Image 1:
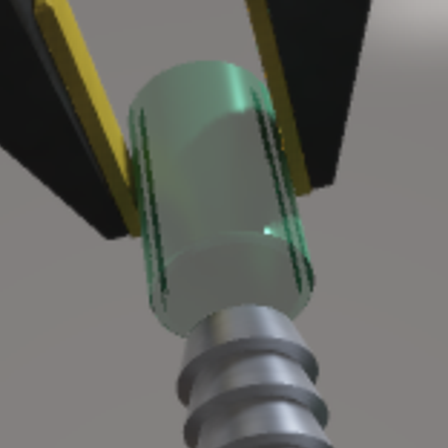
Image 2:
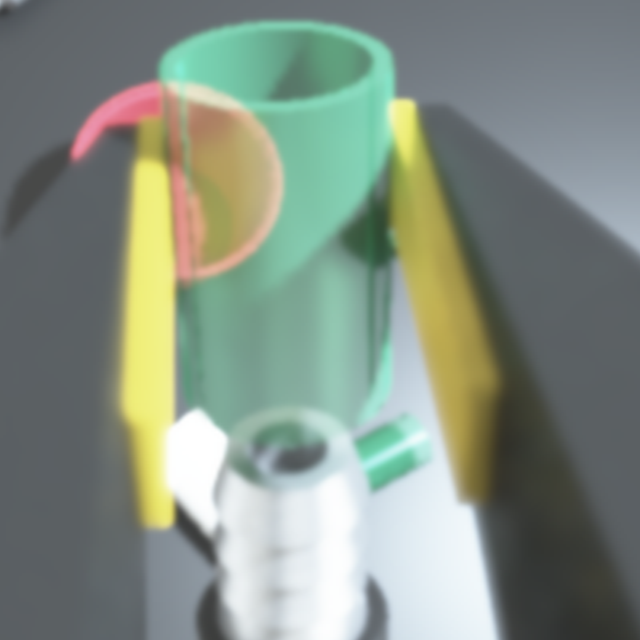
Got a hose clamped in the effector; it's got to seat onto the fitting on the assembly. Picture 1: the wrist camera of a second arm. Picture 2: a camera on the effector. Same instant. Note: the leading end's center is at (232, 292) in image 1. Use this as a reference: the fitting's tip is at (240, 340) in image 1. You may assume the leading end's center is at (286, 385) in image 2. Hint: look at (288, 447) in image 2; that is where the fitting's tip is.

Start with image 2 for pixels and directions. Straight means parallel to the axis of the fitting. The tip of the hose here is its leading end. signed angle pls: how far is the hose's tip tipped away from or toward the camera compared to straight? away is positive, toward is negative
-4°
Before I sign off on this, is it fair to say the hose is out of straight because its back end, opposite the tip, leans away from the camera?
Yes
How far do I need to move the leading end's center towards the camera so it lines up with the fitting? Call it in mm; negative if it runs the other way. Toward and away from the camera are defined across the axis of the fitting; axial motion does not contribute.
0.5
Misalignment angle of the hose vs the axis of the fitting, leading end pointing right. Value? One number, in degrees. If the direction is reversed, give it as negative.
0
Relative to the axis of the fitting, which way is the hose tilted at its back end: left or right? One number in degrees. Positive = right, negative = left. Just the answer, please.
0
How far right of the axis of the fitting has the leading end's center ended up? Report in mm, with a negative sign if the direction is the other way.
0.0
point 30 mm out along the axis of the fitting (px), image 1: (200, 131)
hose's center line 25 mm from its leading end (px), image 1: (204, 136)
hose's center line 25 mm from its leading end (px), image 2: (277, 105)
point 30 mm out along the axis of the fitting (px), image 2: (278, 136)
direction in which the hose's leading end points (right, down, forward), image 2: [0.05, 0.91, 0.41]
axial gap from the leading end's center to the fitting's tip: 6.5 mm
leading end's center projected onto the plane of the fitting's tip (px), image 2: (288, 443)
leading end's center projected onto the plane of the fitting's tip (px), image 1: (241, 342)
